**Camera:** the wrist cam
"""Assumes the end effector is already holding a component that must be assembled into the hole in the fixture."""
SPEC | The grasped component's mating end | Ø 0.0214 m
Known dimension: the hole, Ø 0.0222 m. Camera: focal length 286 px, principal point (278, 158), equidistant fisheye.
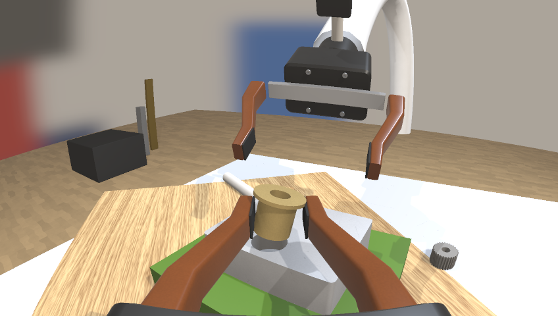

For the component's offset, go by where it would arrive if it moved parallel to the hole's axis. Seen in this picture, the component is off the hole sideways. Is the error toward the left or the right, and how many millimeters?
Toward the right, 1.3 mm
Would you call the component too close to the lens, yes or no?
Yes
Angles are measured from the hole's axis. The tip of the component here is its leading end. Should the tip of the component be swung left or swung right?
It should be swung right.
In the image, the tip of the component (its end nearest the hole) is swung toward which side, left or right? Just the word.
left
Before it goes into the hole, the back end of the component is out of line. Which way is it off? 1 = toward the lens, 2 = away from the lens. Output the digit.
2
